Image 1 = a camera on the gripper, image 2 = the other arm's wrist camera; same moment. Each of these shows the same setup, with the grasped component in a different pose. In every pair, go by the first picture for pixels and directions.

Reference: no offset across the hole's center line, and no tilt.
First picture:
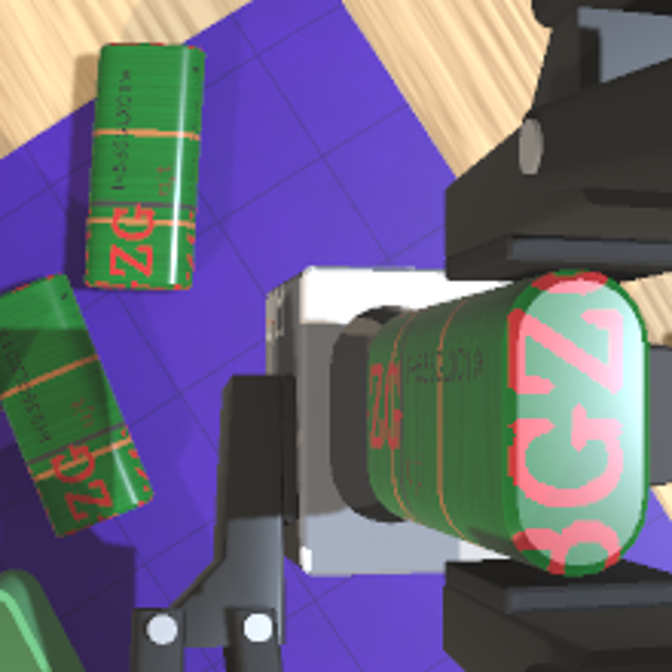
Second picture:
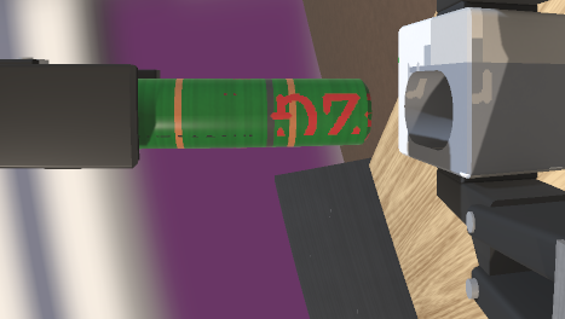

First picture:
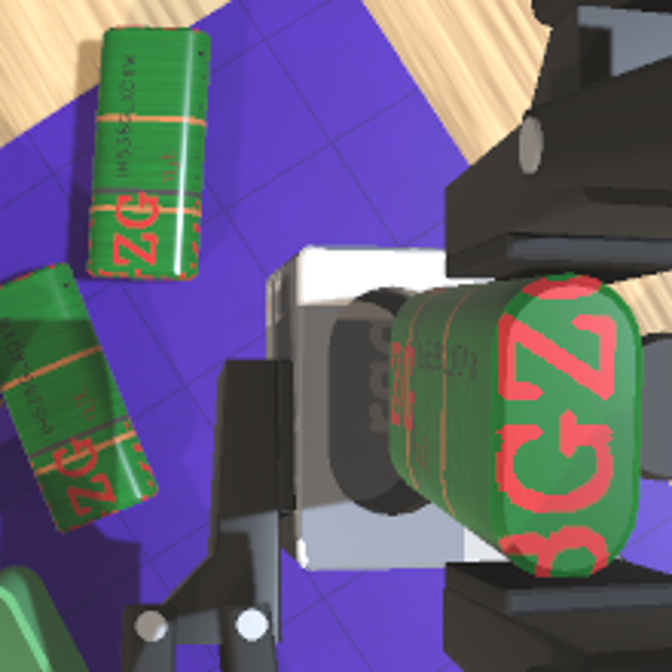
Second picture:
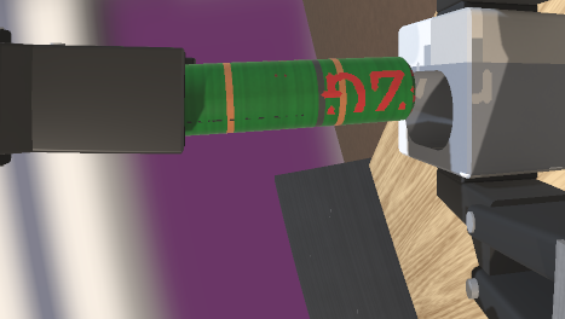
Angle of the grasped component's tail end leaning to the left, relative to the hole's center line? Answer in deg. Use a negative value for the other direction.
3
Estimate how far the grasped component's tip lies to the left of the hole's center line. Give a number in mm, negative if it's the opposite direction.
-5
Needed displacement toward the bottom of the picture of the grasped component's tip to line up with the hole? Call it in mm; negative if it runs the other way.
1
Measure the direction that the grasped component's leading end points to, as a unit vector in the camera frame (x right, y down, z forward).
[-0.17, -0.06, 0.98]
